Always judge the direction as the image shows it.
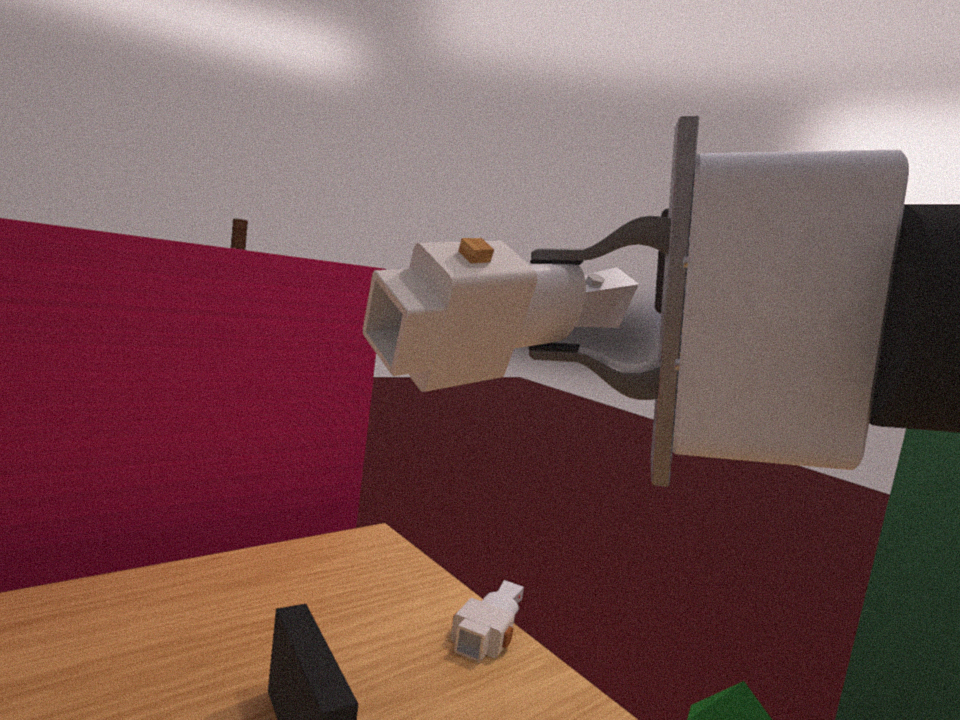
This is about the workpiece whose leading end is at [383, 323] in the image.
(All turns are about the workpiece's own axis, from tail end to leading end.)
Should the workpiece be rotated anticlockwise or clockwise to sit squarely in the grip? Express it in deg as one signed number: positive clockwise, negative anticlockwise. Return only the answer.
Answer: -26
